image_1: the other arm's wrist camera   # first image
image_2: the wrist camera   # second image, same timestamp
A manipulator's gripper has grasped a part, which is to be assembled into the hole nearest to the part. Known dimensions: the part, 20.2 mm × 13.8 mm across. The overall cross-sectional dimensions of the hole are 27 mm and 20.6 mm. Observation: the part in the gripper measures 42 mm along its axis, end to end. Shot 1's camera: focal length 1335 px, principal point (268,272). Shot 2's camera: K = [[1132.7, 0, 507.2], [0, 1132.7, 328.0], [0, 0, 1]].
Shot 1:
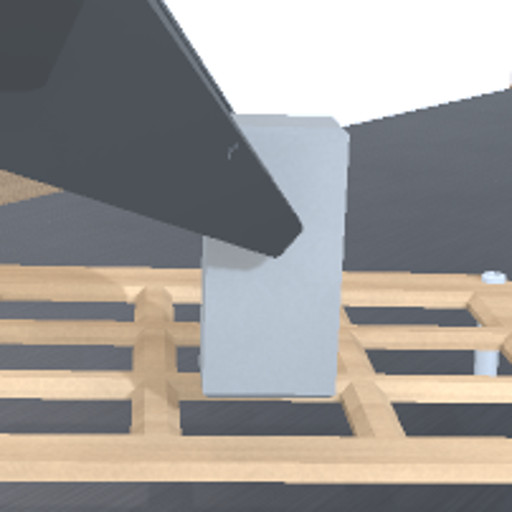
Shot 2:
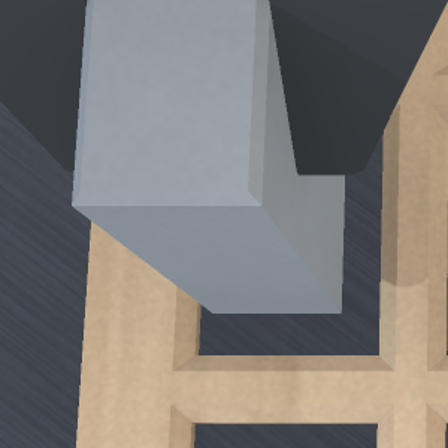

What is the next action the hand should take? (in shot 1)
It's lined up and straight, so guide it straight in.
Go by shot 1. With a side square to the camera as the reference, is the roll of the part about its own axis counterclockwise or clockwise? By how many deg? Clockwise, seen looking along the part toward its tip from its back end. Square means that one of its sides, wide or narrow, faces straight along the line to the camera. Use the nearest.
counterclockwise, 6°
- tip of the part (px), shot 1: (265,384)
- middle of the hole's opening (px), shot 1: (265,406)
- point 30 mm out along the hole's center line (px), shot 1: (274,220)
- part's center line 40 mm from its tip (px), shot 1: (275,131)
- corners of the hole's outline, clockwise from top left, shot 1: (178,383), (341,385), (360,431), (181,430)
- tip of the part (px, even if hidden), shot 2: (282,224)
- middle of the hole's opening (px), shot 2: (288,235)
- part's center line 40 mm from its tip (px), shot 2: (177,78)
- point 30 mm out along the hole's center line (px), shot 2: (222,145)
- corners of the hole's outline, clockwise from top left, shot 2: (203,121), (382,121), (377,353), (191,353)
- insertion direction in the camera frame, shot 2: [0.00, 0.18, 0.98]
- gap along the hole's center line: 3.7 mm
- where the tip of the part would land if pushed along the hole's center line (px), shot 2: (288,233)
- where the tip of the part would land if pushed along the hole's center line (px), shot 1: (264,406)
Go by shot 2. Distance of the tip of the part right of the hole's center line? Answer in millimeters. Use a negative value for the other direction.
0.0
